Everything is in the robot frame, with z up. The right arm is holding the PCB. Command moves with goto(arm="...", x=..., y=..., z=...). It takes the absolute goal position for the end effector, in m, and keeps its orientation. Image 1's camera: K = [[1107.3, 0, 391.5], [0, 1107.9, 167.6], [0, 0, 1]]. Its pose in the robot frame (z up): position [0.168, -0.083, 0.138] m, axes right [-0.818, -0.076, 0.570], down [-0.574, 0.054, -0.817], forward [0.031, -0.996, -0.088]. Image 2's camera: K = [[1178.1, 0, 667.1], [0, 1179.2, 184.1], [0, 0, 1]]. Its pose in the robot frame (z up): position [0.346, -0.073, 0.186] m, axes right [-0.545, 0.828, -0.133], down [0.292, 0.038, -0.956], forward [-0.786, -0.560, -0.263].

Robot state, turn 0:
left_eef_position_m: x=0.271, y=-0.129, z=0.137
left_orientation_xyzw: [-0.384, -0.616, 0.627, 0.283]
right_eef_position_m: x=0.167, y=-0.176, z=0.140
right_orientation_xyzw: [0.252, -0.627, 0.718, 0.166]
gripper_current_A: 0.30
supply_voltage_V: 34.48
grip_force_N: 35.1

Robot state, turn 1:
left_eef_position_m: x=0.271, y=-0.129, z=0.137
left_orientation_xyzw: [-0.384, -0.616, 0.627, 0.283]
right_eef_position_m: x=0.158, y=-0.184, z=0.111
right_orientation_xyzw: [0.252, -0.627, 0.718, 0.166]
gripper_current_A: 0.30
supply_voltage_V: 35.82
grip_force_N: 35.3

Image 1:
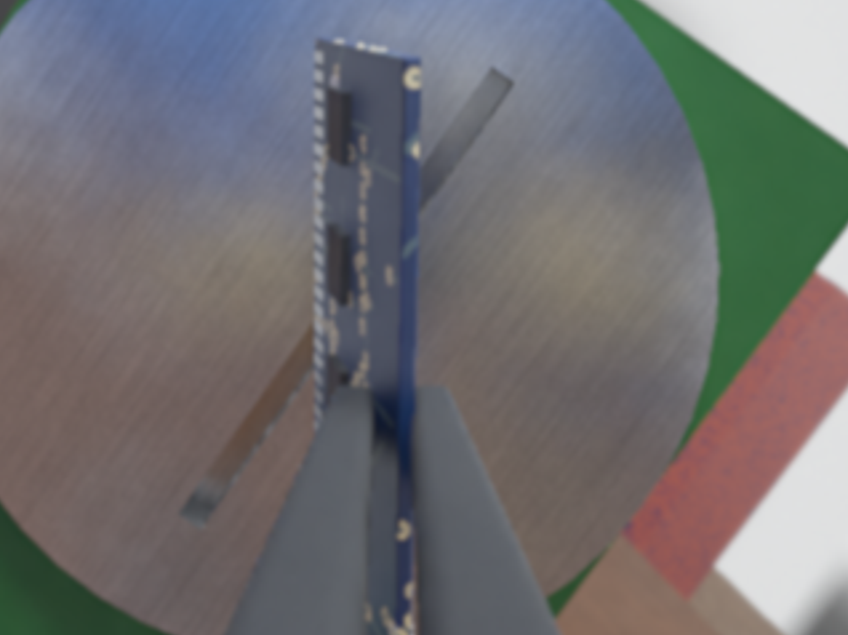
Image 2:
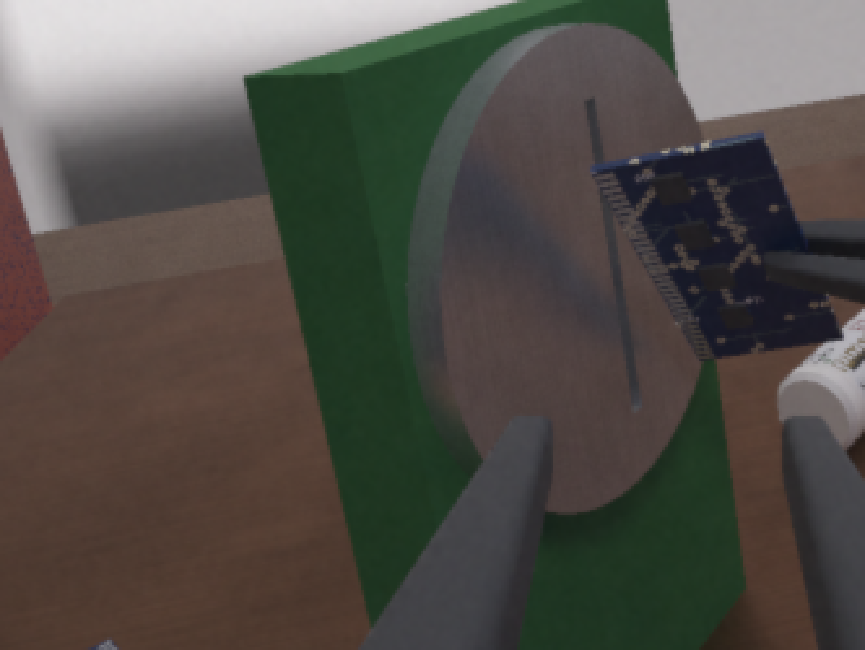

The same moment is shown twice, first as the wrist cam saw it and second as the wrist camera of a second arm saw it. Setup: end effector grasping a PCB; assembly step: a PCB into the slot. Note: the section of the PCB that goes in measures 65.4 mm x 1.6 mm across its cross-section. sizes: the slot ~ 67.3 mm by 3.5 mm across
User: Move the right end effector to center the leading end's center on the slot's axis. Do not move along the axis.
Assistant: goto(arm="right", x=0.157, y=-0.184, z=0.113)
